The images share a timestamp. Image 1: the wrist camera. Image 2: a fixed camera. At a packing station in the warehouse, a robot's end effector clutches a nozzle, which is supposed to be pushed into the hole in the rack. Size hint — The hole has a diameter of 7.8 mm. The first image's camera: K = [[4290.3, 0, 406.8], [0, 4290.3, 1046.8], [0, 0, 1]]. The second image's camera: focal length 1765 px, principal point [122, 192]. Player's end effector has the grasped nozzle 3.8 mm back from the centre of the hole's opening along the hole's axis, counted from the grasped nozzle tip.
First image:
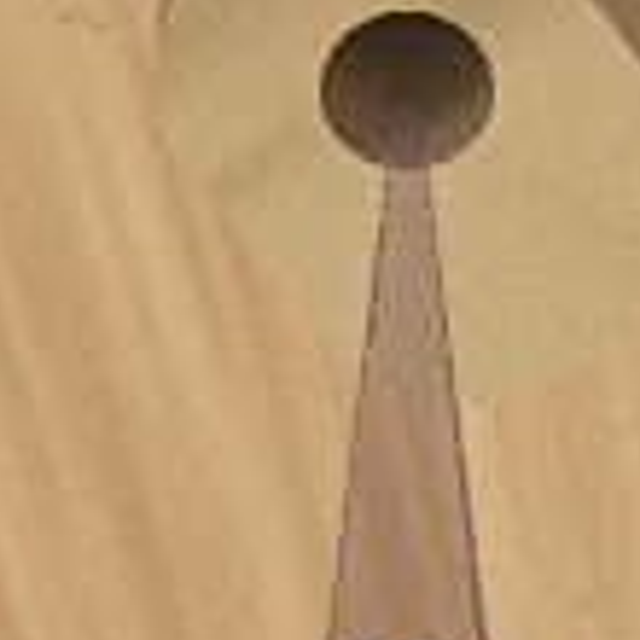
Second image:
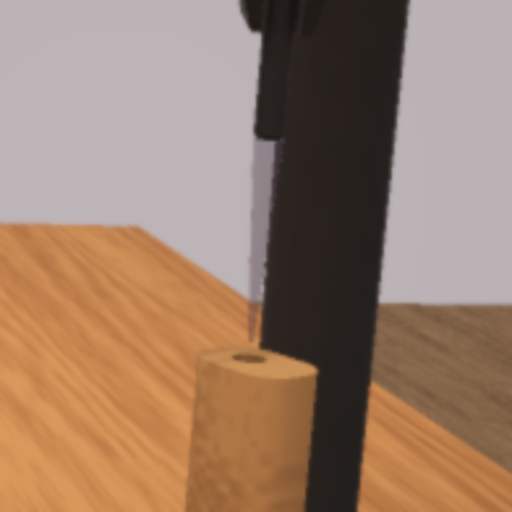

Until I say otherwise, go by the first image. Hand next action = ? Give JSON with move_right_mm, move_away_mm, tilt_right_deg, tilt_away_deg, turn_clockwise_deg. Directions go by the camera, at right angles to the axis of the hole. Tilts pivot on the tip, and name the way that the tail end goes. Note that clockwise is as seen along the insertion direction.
{"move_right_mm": 0.0, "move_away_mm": 0.5, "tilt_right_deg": 0, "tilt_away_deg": 0, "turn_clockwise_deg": 0}

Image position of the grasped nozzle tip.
[407, 121]

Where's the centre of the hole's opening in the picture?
[407, 91]

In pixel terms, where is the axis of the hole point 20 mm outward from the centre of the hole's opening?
[407, 318]

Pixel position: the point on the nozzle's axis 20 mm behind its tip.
[407, 356]

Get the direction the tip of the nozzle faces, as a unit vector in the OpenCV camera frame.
[0.00, -0.64, 0.77]

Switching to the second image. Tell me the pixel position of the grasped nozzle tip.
[250, 340]

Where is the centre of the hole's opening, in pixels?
[249, 358]

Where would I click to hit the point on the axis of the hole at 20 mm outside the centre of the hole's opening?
[257, 269]

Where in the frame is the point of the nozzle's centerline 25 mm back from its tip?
[260, 228]

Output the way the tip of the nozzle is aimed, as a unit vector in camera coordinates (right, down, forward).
[-0.07, 0.99, 0.15]

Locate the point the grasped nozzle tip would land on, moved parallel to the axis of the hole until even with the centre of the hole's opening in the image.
[249, 358]

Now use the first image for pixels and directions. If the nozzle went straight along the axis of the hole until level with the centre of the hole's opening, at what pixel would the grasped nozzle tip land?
[407, 81]
